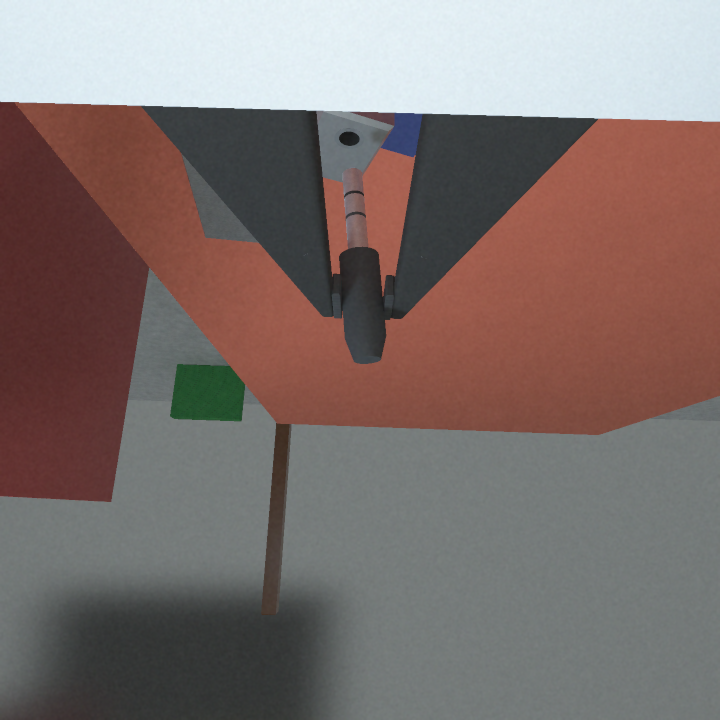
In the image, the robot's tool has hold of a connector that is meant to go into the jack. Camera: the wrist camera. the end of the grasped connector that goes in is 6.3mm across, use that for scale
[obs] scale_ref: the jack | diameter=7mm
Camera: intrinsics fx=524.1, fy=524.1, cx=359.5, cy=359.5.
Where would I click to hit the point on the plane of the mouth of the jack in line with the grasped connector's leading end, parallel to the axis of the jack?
[353, 132]
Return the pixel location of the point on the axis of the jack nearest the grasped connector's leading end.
[347, 177]
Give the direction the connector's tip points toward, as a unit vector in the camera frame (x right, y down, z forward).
[-0.07, -0.96, 0.27]
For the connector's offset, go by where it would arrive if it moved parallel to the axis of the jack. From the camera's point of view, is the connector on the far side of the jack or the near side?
The near side
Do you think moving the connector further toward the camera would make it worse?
Yes
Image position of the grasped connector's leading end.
[352, 171]
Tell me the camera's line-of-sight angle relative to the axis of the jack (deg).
51 deg
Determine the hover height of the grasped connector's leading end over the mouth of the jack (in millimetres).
15.0 mm
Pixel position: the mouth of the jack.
[349, 138]
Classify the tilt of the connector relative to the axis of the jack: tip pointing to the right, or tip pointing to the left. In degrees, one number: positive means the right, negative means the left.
-6
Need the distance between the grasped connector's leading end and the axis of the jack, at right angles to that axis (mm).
3.4 mm
